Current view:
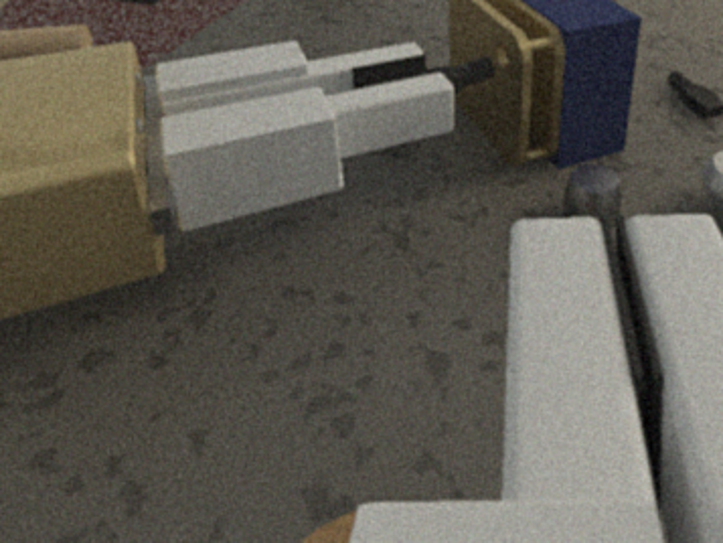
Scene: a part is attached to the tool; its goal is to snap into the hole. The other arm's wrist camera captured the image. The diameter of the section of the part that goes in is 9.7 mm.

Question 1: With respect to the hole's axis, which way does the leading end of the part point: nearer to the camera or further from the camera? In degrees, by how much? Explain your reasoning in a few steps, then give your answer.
If it were straight, the part would be seen about 67° from end-on
It's seen about 70° from end-on
Its back end leans 70 - 67 = 3° further from the camera, so its leading end points nearer to the camera
Answer: Nearer, 3°

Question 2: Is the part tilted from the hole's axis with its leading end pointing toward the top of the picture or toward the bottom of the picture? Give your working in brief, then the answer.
Leading end at (490, 66)
10 mm back along its center line: (469, 73)
If it were straight, that would be at (468, 70)
The difference has a component of 2.8 px toward the bottom of the picture
At about 2.36 px/mm, that's 2.8 / 2.36 = 1.2 mm
Its back end leans asin(1.2 / 10) = 7° that way, so its leading end points toward the top of the picture
Answer: Up

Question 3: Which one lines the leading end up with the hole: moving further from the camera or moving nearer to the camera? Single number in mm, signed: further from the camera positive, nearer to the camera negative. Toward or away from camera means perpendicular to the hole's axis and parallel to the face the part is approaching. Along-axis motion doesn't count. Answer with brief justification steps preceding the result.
Leading end at (490, 66), hole at (502, 54)
Gap along the axis ≈ 5.8 mm
Pushed straight in, it lands at (502, 63)
Its miss has a component of 2.0 px further from the camera
Scale that way ≈ 0.95 px/mm
Offset = 2.0 / 0.95 = 2.1 mm
Answer: -2.1

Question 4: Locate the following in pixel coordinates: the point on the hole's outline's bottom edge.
(504, 67)

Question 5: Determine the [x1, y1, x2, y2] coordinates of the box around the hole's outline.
[496, 42, 508, 67]
